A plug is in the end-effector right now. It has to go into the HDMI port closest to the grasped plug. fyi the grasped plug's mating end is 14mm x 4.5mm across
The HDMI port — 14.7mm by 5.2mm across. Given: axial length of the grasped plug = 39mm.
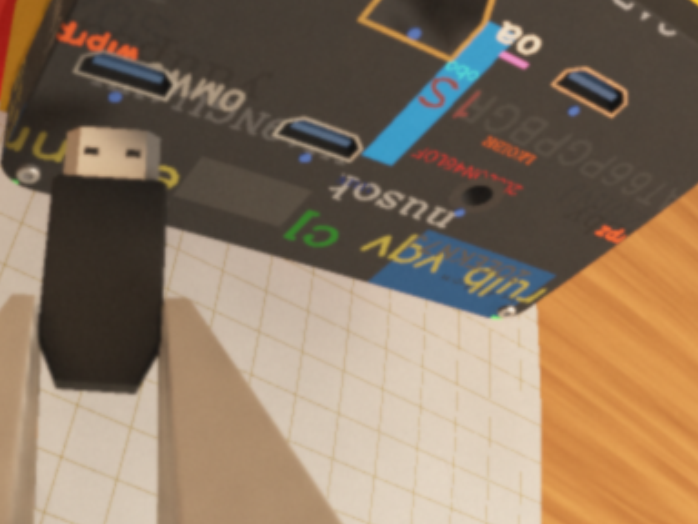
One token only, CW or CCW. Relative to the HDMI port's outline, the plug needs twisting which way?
CW
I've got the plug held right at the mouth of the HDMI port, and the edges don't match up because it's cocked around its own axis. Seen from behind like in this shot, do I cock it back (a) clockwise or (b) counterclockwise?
a
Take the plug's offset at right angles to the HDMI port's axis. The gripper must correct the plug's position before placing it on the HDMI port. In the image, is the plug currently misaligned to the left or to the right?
To the left
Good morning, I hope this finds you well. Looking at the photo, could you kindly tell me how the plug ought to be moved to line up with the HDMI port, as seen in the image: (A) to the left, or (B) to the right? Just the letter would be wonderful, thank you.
B
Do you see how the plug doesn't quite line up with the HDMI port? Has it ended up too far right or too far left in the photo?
It's ended up too far left.
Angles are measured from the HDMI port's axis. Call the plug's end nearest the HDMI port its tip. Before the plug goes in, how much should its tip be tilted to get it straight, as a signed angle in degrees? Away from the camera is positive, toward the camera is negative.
+11°
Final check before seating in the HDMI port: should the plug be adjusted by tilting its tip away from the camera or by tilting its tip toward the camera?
It should be adjusted by tilting its tip 11° away from the camera.
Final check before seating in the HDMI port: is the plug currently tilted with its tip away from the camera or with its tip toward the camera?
It is tilted with its tip 11° toward the camera.
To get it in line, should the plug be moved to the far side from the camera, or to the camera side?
To the camera side, 4.8 mm.
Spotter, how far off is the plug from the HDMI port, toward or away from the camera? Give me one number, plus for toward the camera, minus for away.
-4.8 mm
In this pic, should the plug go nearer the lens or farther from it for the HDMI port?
Nearer
